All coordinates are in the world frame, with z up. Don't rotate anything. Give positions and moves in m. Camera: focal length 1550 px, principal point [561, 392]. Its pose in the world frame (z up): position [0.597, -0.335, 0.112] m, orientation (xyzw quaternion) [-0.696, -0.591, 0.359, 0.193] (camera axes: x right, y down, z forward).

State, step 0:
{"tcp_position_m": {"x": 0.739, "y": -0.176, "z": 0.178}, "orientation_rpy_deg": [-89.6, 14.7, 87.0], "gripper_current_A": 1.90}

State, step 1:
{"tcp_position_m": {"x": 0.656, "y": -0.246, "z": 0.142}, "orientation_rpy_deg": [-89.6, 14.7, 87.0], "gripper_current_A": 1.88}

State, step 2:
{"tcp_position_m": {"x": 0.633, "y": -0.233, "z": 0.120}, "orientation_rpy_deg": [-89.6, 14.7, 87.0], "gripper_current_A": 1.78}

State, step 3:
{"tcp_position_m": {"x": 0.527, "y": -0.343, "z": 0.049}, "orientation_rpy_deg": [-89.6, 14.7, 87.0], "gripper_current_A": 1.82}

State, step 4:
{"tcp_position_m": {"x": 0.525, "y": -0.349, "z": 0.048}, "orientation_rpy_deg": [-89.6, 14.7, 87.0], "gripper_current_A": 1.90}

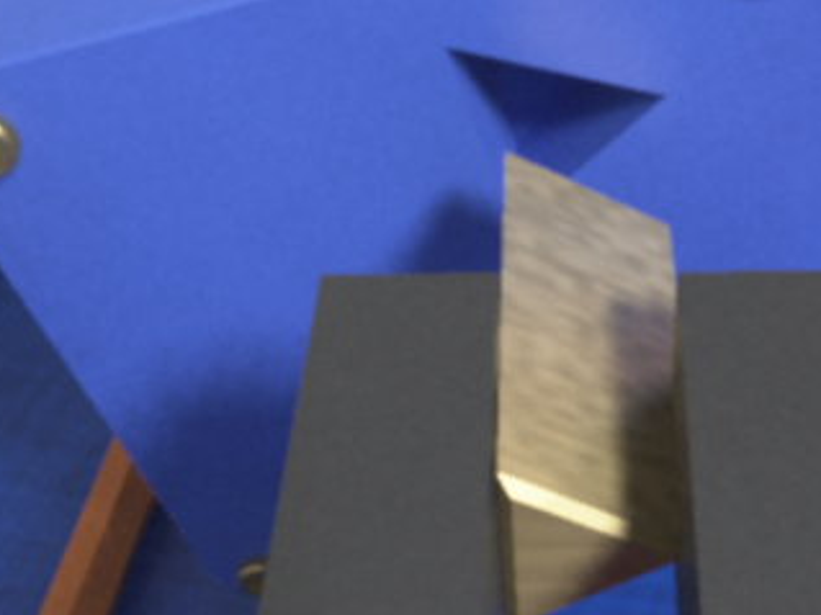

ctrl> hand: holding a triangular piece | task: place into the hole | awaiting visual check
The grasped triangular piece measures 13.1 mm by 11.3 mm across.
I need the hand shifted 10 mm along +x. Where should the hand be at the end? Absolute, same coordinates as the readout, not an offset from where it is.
{"x": 0.535, "y": -0.349, "z": 0.048}
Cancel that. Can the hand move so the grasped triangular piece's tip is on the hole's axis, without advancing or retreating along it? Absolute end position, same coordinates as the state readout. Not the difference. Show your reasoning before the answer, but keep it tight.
Now at {"x": 0.525, "y": -0.349, "z": 0.048}
Move by {"x": 0.000, "y": 0.000, "z": 0.004}
x: 0.525 + 0.000 = 0.525
y: -0.349 + 0.000 = -0.349
z: 0.048 + 0.004 = 0.052
Answer: {"x": 0.525, "y": -0.349, "z": 0.052}
